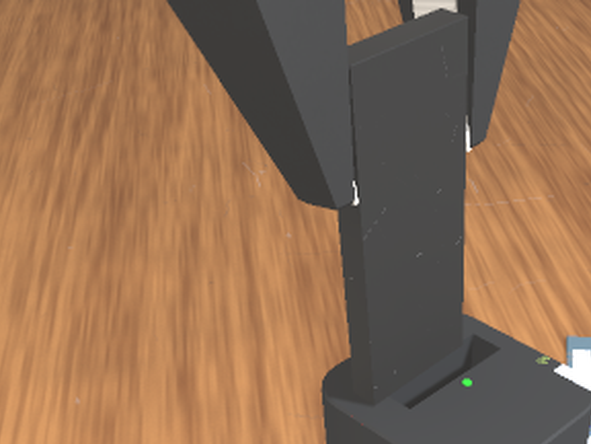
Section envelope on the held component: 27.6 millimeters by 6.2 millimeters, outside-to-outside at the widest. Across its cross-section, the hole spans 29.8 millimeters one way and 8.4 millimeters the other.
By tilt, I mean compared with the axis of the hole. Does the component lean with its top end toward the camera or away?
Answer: toward
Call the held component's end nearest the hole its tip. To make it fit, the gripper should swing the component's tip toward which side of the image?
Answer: Left
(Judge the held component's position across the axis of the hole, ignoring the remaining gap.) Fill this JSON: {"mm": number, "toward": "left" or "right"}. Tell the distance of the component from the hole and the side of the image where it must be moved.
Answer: {"mm": 7.3, "toward": "right"}
